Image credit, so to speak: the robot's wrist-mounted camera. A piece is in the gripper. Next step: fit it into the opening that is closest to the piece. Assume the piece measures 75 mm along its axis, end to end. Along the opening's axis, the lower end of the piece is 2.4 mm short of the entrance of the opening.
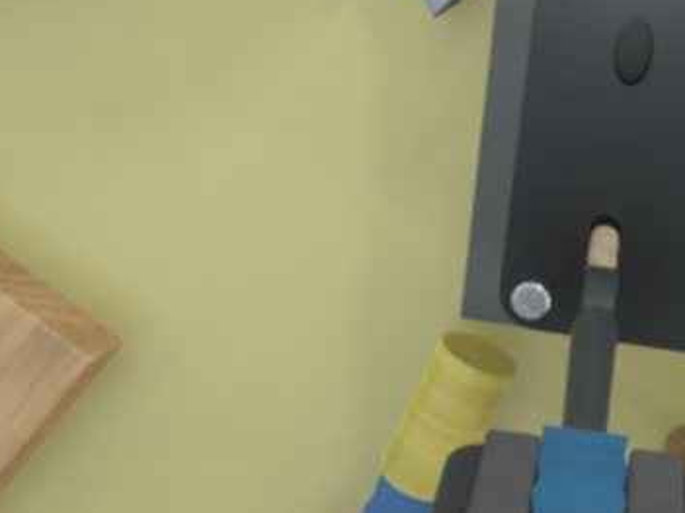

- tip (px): (603, 245)
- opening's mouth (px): (603, 242)
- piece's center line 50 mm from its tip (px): (581, 455)
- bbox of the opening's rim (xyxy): [586, 216, 621, 267]
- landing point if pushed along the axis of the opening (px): (603, 242)
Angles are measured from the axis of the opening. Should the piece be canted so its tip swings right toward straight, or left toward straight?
Left
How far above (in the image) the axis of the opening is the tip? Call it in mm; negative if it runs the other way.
0.0
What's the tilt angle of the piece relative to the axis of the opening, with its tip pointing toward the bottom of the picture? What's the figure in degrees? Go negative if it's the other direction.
-16
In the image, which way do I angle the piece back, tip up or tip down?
Tip down
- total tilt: 16°
